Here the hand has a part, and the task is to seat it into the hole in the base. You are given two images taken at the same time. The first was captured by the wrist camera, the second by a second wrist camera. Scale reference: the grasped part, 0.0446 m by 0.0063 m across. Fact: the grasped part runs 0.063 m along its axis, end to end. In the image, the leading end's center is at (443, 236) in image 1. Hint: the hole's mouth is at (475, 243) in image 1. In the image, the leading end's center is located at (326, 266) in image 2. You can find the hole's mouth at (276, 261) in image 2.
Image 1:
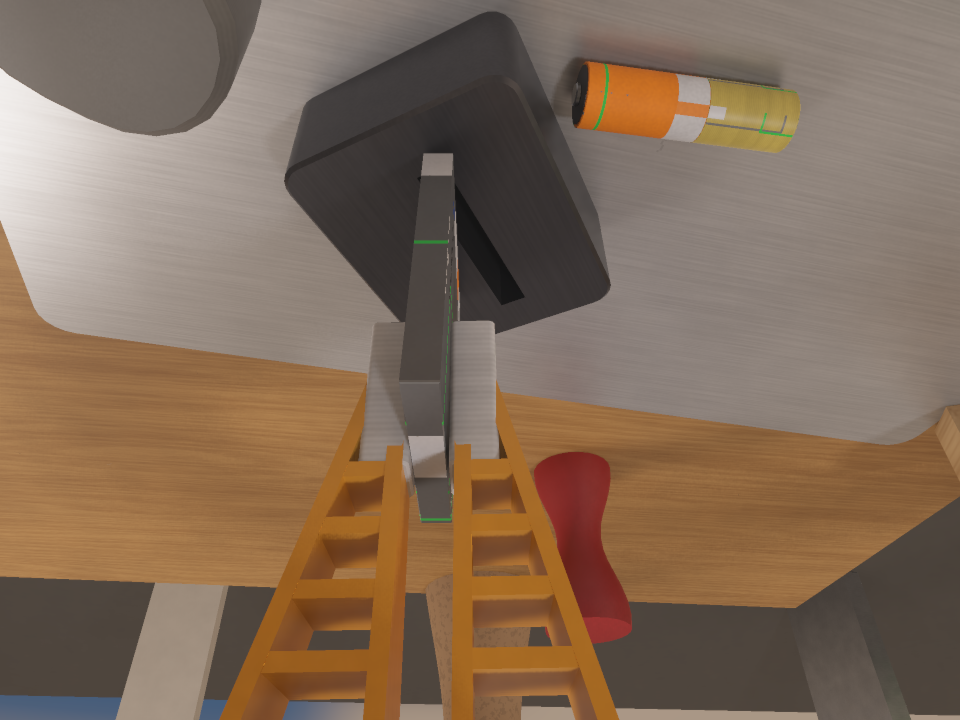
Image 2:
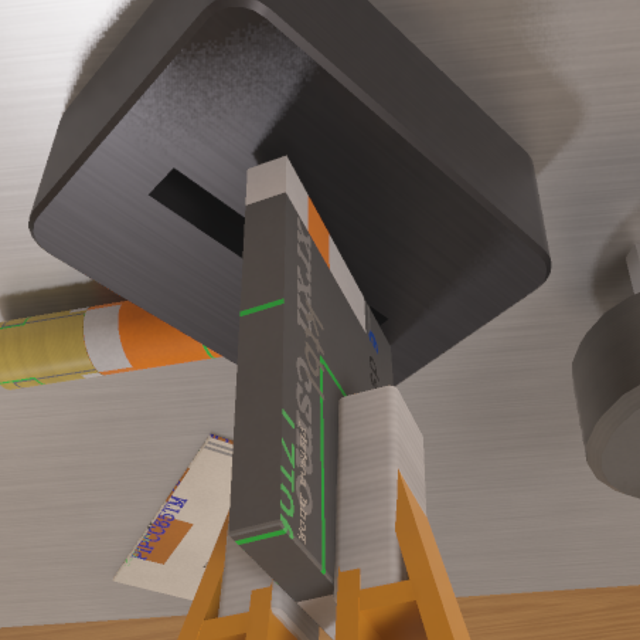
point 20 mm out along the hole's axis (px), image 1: (476, 303)
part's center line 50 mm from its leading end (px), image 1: (432, 404)
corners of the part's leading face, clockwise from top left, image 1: (423, 153), (453, 152), (459, 304), (435, 304)
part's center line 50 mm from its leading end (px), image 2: (331, 526)
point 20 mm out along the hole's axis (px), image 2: (270, 349)
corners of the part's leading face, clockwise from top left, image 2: (247, 168), (286, 154), (390, 346), (358, 355)
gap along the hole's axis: 1.1 mm
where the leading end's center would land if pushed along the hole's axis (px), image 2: (326, 261)
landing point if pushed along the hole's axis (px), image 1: (443, 233)
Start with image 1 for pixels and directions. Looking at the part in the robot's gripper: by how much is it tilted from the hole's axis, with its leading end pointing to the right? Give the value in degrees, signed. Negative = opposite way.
1
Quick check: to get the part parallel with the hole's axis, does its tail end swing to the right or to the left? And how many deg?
right, 1°
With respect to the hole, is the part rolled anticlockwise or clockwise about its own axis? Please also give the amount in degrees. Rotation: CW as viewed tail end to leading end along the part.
clockwise, 25°
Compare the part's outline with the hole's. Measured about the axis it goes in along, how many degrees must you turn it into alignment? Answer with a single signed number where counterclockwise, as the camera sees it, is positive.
+25 degrees
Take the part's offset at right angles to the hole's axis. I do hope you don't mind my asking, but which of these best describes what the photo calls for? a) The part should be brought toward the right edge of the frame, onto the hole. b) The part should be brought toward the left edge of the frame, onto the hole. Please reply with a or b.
a
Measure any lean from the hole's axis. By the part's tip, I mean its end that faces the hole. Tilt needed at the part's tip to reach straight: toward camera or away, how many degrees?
Toward, 2°
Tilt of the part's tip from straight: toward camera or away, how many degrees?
Away, 2°
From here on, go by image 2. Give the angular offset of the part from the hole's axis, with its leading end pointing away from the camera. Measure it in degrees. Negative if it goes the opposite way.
-2
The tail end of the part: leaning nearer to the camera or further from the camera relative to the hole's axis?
further
